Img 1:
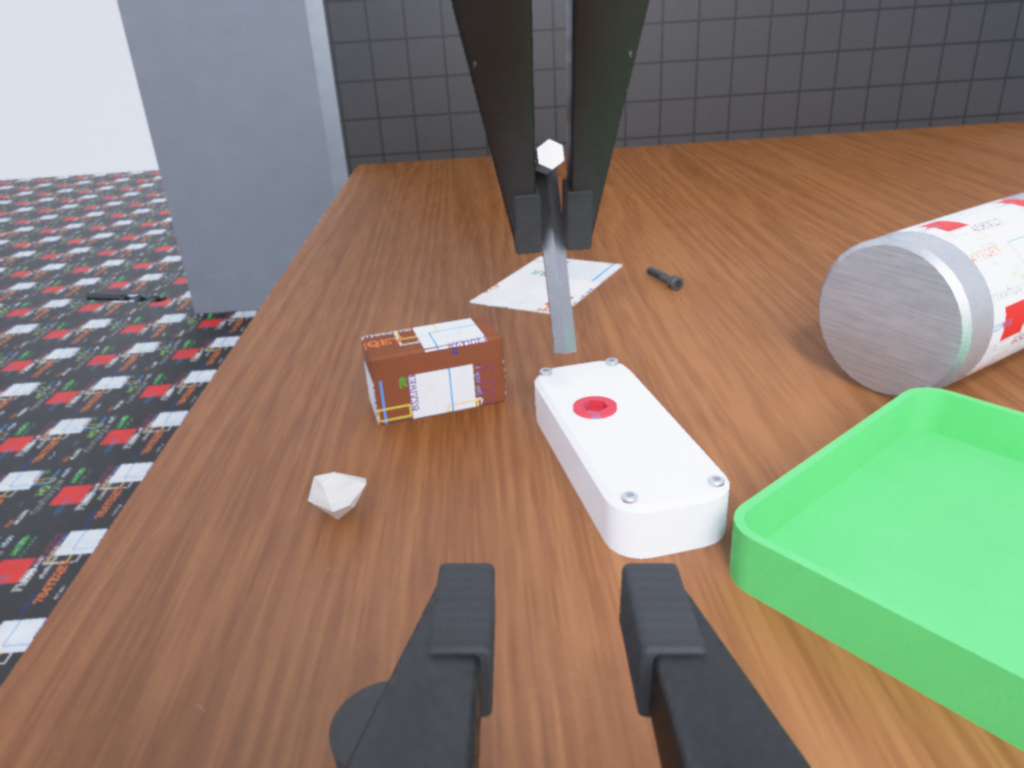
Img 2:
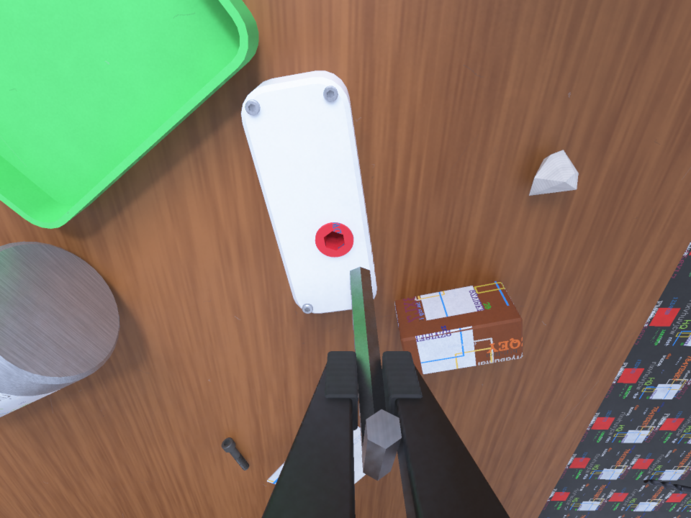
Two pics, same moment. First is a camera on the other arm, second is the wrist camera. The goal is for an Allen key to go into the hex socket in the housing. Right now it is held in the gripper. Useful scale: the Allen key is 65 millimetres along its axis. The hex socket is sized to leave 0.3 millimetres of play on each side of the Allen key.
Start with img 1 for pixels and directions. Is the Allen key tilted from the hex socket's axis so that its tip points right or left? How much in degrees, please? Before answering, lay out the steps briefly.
Tip at (565, 352)
50 mm back along its center line: (548, 198)
If it were straight, that would be at (561, 201)
The difference has a component of 14.3 px left
At about 3.22 px/mm, that's 14.3 / 3.22 = 4.4 mm
Its tail end leans asin(4.4 / 50) = 5° that way, so its tip points right
Answer: right, 5 degrees
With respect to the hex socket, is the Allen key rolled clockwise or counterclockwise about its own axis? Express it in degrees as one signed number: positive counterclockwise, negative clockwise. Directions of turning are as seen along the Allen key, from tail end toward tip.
-9
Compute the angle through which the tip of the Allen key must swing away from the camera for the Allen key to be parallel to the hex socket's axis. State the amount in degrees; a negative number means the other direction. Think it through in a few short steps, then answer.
If it were straight, the Allen key would be seen about 66° from end-on
It's seen about 81° from end-on
Its tail end leans 81 - 66 = 15° away from the camera, so its tip points toward the camera
Answer: 15
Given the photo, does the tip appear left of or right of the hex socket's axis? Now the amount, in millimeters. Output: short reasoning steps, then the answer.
Tip at (565, 352), hex socket at (594, 405)
Gap along the axis ≈ 19.9 mm
Pushed straight in, it lands at (566, 405)
Its miss has a component of 28.2 px left
Scale that way ≈ 2.94 px/mm
Offset = 28.2 / 2.94 = 9.6 mm
Answer: left, 9.6 mm
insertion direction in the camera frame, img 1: [0.05, 0.90, 0.44]
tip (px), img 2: (359, 273)
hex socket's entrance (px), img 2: (334, 240)
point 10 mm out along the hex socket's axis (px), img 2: (333, 254)
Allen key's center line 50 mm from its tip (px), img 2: (372, 413)
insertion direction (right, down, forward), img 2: [0.00, -0.53, 0.85]
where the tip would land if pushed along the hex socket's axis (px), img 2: (358, 245)
